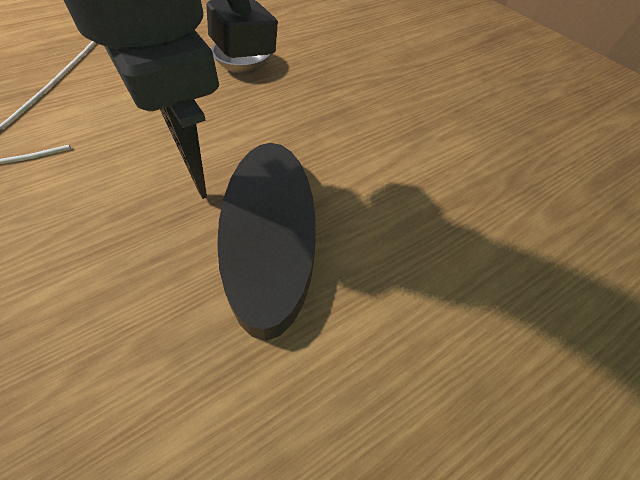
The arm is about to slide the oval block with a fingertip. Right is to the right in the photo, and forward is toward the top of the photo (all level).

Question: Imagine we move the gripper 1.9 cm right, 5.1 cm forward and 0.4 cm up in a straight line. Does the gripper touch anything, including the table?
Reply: No
